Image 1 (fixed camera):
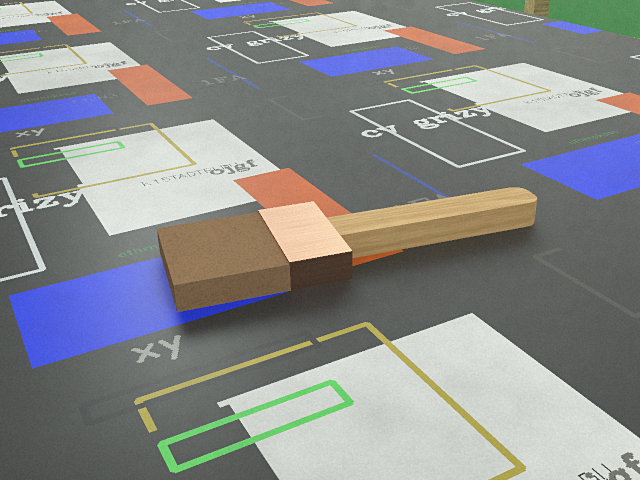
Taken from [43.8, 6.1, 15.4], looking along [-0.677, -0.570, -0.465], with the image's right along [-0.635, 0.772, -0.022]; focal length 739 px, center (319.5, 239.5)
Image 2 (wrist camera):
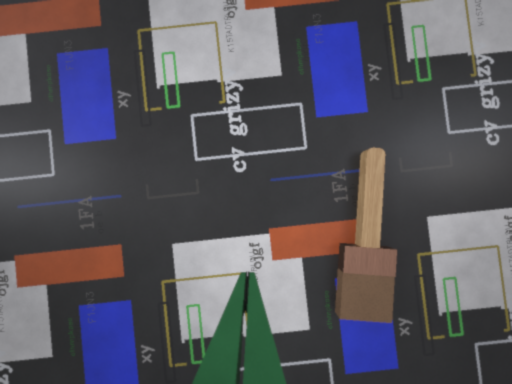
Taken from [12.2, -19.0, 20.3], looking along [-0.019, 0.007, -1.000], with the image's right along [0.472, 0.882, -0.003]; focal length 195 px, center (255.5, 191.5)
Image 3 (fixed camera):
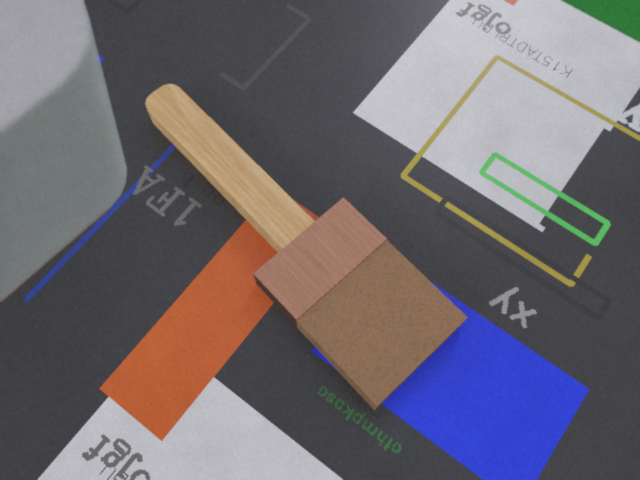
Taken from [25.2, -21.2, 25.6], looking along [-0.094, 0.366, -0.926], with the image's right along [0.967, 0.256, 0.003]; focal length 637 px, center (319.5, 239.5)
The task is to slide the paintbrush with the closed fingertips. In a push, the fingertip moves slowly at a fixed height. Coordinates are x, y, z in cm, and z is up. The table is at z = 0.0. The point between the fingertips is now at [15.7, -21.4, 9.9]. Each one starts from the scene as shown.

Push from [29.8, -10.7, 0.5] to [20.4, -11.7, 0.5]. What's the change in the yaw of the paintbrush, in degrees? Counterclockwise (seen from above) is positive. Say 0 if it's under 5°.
0

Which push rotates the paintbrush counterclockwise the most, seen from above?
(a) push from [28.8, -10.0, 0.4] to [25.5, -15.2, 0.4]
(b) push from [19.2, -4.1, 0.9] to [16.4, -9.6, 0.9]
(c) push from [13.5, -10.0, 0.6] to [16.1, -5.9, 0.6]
(b)

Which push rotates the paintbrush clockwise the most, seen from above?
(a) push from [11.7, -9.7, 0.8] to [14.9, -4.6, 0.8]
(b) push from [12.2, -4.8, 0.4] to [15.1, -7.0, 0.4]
(a)

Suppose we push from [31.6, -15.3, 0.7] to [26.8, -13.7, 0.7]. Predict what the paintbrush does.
It slides along with almost no turn.

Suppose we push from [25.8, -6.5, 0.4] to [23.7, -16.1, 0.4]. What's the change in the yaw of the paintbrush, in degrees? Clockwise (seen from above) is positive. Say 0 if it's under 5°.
31

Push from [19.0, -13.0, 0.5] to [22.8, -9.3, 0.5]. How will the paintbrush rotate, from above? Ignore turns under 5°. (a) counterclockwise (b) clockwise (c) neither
b

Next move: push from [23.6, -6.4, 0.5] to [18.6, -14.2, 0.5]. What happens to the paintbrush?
It slides, and turns counterclockwise by about 40° (seen from above).

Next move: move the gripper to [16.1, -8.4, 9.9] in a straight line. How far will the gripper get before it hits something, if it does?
All the way

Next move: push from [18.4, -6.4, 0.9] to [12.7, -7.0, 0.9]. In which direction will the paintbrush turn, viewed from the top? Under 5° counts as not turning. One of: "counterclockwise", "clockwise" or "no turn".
counterclockwise

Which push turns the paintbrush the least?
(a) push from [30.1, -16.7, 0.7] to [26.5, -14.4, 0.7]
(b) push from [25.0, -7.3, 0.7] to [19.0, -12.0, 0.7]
(a)

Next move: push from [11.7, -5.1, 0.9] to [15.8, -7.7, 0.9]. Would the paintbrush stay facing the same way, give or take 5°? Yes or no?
Yes

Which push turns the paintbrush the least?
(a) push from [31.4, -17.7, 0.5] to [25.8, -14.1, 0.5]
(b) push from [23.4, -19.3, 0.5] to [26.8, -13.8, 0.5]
(a)

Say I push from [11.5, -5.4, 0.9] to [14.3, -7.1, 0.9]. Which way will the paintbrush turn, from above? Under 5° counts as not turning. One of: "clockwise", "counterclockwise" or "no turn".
no turn
